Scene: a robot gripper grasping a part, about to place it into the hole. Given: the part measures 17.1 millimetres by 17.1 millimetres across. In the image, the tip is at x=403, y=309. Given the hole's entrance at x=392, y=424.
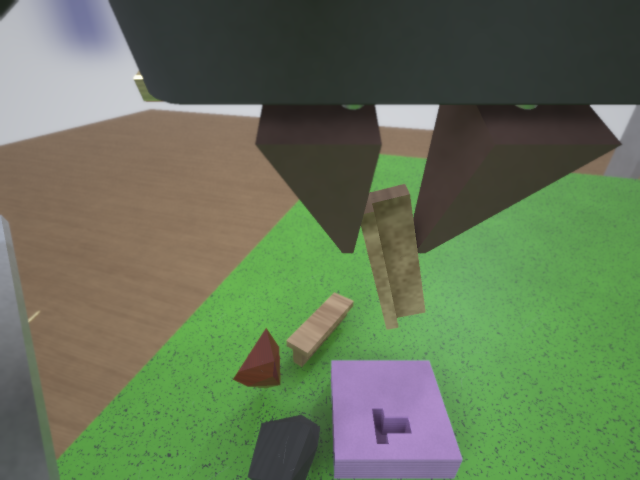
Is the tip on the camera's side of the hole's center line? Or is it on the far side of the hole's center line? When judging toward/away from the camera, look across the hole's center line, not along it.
far side
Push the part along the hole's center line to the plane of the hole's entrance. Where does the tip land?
x=386, y=403
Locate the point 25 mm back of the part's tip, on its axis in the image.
x=394, y=267
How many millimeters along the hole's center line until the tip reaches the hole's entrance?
66.6 mm
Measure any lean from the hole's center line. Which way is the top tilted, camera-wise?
Toward the camera.
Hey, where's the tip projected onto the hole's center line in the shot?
x=411, y=330
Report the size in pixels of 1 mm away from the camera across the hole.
1.9
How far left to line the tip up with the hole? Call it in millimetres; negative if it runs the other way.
-4.7
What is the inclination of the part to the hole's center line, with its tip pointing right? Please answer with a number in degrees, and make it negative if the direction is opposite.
12.9
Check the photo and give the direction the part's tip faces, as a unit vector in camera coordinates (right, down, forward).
[0.27, 0.77, 0.58]
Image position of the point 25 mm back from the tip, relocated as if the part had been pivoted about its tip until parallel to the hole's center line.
x=411, y=261
